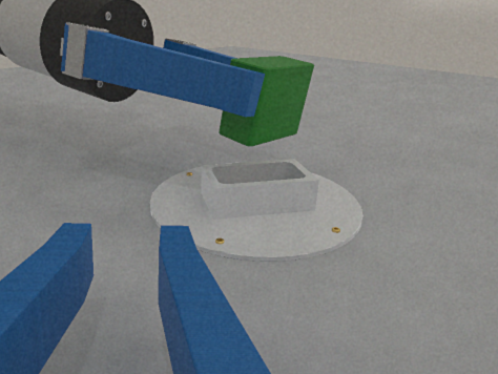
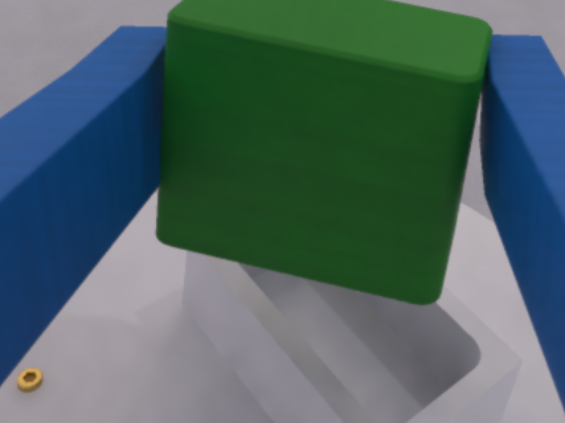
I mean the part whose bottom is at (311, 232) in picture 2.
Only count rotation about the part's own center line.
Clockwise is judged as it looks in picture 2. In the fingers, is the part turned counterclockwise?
no
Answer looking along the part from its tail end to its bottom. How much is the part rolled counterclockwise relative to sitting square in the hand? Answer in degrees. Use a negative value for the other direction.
-9
